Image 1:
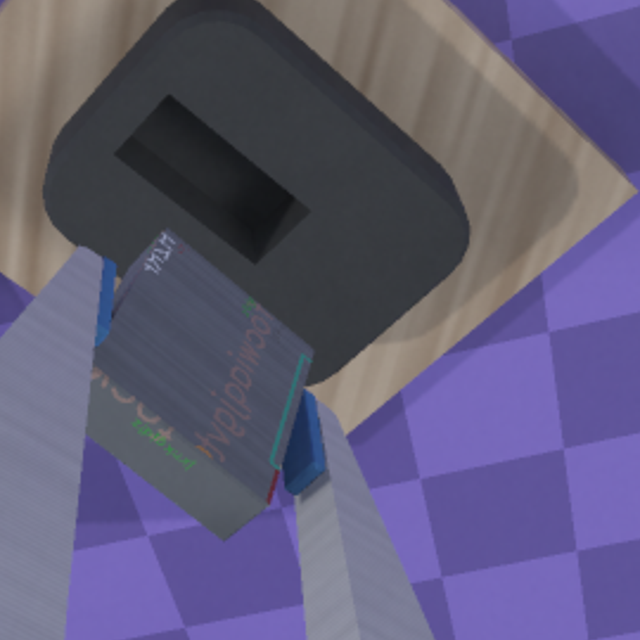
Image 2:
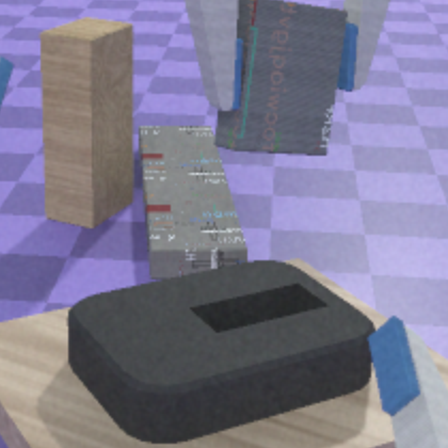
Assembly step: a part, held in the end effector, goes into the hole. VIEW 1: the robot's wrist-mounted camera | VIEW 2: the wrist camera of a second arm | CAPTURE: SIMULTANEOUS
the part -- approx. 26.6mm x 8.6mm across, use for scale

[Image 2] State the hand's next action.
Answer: Tilt the part's rear end 5° to the left and 13° toward the viewer, pivoting on its leading end. Twist it 3° clockwise, as seen from its rear end. Then slide it straight in.
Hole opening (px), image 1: [214, 183]
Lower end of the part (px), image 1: [222, 307]
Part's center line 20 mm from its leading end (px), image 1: [188, 387]
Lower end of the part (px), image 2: [271, 151]
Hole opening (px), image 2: [259, 306]
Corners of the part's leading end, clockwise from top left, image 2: [213, 145], [304, 150], [326, 156], [234, 151]
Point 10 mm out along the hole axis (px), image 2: [261, 270]
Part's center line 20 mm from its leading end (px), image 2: [282, 65]
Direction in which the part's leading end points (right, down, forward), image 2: [-0.13, 0.98, 0.16]
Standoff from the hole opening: 41.1 mm
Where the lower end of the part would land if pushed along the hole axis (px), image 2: [262, 308]
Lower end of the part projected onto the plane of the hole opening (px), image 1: [217, 177]
